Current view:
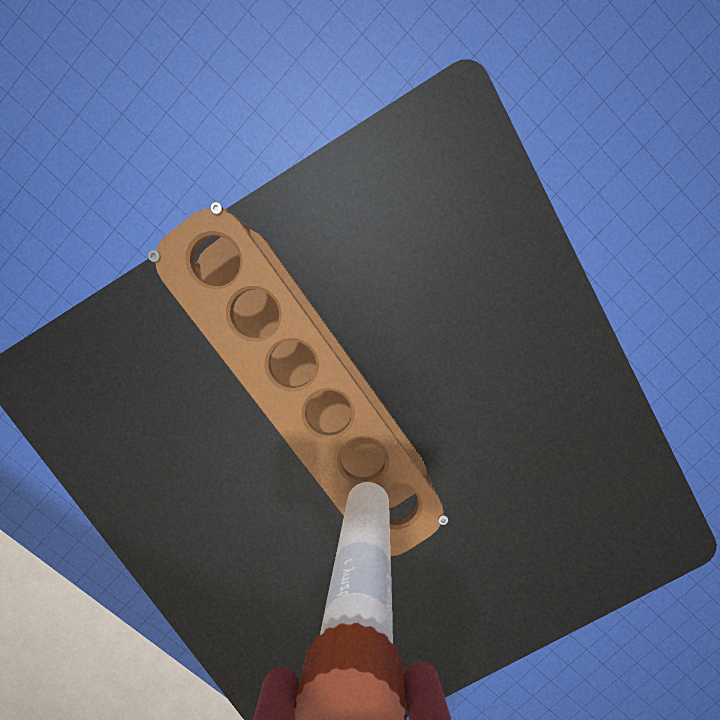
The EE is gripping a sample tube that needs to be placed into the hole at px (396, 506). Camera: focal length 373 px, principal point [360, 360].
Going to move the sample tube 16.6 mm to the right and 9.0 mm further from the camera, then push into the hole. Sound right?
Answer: No. Tilt the sample tube's back end 4° to the right and 3° further from the camera, pivoting on its tip. Then make that move, and push it straight in.
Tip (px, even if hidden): [368, 501]
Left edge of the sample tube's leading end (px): [349, 503]
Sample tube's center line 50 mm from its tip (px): [363, 553]
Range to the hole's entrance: 24.6 cm
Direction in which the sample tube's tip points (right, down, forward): [0.06, -0.11, 0.99]
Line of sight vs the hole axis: 31°
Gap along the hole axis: 6.0 mm
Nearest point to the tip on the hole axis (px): [397, 511]
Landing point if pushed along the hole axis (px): [367, 496]
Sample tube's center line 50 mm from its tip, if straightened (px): [371, 558]
